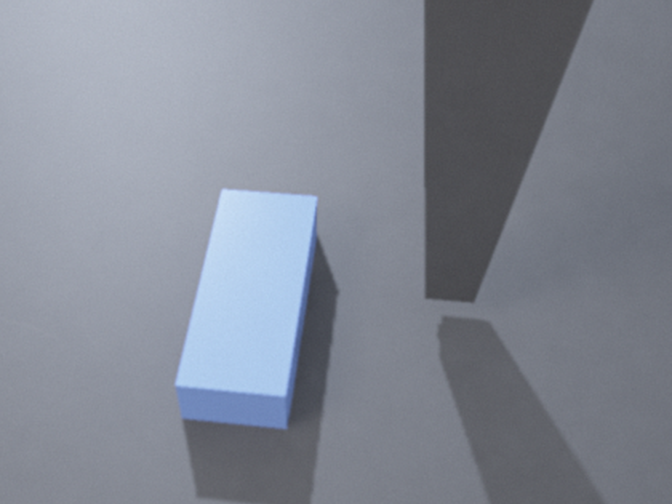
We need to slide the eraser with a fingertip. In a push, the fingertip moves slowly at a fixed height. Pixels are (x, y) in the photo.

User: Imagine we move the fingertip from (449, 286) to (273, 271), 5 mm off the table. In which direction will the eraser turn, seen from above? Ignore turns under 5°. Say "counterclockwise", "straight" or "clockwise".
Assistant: counterclockwise
